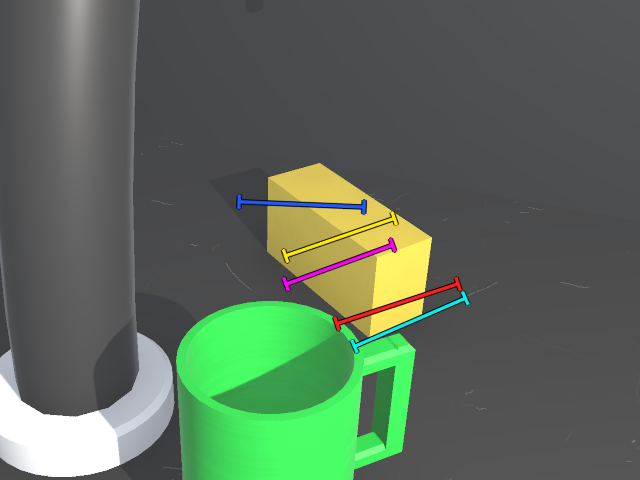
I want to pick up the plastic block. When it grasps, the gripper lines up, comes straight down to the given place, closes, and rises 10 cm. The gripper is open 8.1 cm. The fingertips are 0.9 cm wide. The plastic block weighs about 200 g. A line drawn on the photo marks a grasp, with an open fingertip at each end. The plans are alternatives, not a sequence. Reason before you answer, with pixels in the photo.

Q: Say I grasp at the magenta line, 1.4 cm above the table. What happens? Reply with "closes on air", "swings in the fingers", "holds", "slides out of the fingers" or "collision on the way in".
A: Open fingertips: [286, 284] and [392, 245]
Way in: clear.
The fingers overlap it by 4.0 cm from their tips.
Width at the pads: 3.8 cm
Once gripped, the pads press on it head-on.
Weight: about 200 g
Center of mass: [343, 245], 0.1 cm horizontally from the middle of where it's gripped
The pads can hold that.
Answer: holds

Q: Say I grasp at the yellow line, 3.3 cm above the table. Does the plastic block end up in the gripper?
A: Open fingertips: [285, 255] and [394, 218]
Way in: clear.
The fingers overlap it by 2.1 cm from their tips.
Width at the pads: 3.8 cm
Once gripped, the pads press on it head-on.
Weight: about 200 g
Center of mass: [343, 245], 0.1 cm horizontally from the middle of where it's gripped
The pads can hold that.
Answer: Yes
